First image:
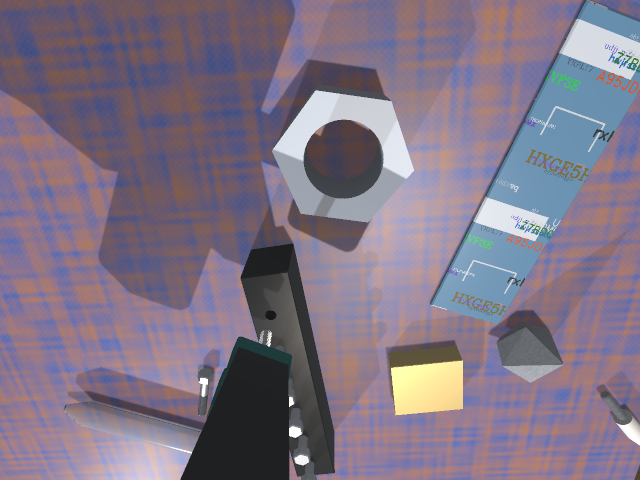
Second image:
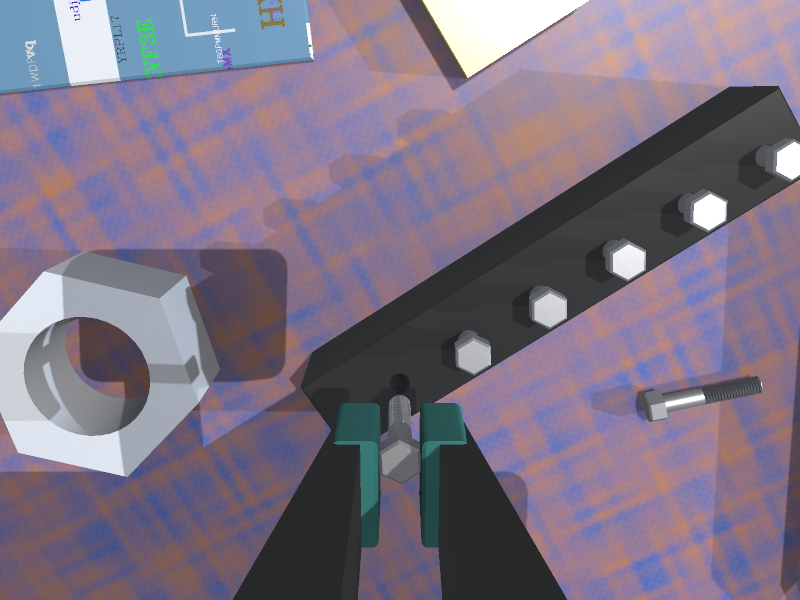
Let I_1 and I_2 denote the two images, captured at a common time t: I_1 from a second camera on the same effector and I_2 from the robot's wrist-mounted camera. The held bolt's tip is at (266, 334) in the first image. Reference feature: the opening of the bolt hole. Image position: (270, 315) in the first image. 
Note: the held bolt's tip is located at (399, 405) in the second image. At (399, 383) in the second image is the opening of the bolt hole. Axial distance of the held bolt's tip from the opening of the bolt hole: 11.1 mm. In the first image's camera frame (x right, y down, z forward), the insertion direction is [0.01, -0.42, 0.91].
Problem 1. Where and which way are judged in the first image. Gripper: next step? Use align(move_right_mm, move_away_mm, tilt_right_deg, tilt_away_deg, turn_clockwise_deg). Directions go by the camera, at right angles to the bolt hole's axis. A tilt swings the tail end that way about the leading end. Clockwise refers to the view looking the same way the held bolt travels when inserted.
align(0.0, 0.0, -1, 0, 0)
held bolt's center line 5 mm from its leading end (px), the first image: (264, 343)
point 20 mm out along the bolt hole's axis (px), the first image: (262, 351)
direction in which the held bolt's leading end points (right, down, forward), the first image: [-0.01, -0.43, 0.90]
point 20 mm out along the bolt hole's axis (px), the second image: (399, 424)
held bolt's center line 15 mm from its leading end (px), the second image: (399, 437)
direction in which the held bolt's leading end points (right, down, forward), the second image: [0.00, -0.22, 0.97]
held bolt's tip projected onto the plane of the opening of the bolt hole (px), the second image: (399, 383)
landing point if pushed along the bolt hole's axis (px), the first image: (270, 315)
